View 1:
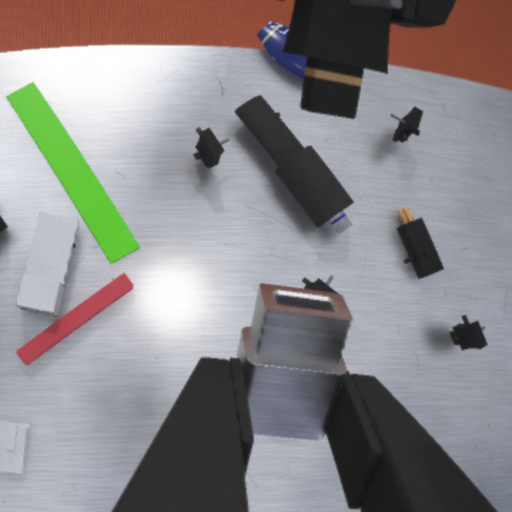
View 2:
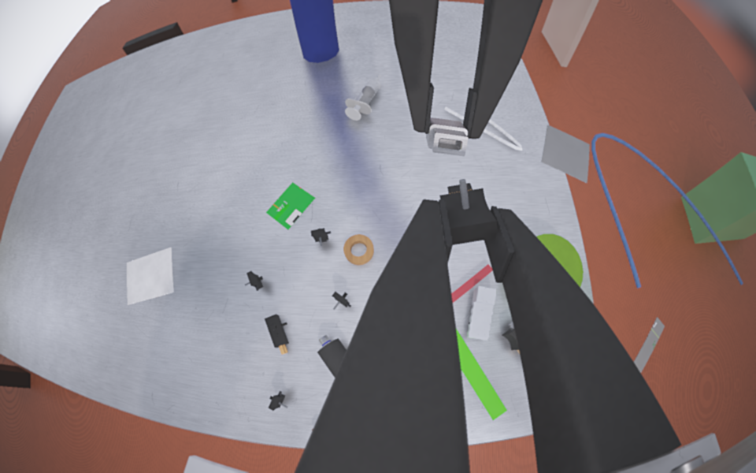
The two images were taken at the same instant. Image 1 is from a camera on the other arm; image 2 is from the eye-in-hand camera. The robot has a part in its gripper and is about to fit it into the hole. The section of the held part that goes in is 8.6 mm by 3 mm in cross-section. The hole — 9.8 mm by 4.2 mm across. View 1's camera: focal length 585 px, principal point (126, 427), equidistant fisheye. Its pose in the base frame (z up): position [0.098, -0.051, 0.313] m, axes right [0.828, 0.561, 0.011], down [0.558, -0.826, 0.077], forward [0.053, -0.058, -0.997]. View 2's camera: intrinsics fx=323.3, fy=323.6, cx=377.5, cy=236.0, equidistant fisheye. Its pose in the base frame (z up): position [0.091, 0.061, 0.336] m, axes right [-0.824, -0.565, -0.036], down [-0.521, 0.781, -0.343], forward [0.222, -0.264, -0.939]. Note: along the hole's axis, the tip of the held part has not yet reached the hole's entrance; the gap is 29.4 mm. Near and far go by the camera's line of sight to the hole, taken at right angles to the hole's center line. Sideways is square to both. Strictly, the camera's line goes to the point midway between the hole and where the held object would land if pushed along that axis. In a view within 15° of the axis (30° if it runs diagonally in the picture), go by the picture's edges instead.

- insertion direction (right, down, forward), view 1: [-0.05, 0.76, 0.65]
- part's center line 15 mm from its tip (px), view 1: (342, 21)
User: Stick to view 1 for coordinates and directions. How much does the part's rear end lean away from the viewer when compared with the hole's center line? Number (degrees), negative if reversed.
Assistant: 2
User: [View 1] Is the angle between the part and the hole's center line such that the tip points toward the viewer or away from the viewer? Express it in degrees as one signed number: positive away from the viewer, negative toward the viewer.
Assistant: -2
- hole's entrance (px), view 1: (305, 300)
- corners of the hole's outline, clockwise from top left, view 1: (274, 291), (331, 298), (336, 311), (278, 303)
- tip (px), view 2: (459, 188)
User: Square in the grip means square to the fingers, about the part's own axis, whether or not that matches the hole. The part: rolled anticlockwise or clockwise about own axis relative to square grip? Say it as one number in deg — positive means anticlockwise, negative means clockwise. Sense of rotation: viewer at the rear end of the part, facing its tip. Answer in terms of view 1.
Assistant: 18
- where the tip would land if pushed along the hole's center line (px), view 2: (449, 160)
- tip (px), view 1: (327, 113)
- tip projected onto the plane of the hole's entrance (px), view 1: (294, 281)
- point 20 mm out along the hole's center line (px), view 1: (331, 184)
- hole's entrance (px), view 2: (450, 144)
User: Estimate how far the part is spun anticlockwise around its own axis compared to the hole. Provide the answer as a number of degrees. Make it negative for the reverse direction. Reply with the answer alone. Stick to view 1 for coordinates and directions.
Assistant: 18
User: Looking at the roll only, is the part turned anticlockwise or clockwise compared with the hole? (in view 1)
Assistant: anticlockwise
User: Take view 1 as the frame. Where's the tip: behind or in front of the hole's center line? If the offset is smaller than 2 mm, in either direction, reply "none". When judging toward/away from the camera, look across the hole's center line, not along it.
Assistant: behind
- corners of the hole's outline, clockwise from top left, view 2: (440, 138), (462, 141), (460, 150), (438, 147)
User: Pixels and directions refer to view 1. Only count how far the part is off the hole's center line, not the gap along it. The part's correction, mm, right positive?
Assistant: 3 mm
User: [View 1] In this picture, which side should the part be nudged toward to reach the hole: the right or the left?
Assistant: It should be nudged toward the right.
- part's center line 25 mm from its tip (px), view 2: (470, 226)
